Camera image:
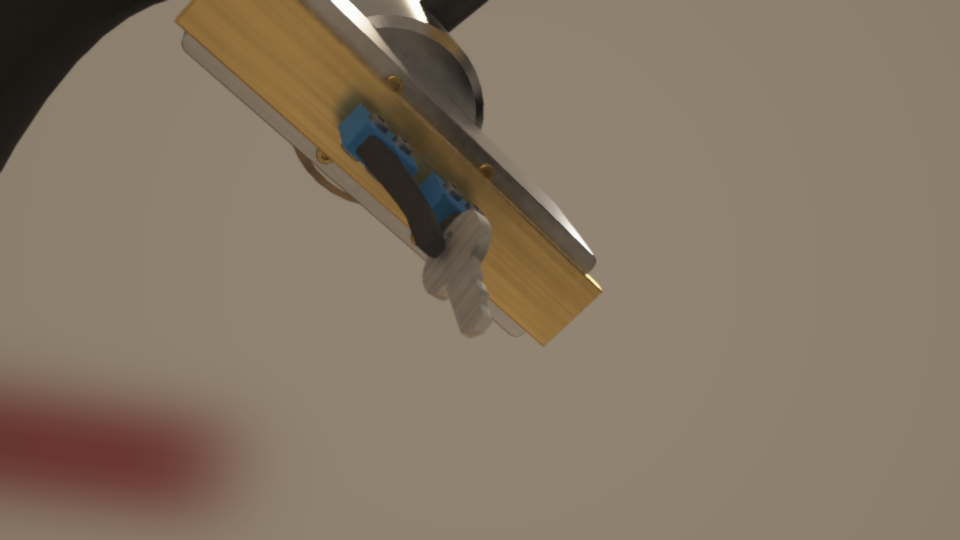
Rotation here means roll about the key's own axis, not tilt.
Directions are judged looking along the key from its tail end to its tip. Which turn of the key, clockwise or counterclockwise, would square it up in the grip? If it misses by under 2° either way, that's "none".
Counterclockwise
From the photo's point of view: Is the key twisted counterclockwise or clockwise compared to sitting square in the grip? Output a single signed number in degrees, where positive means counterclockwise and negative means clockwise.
9
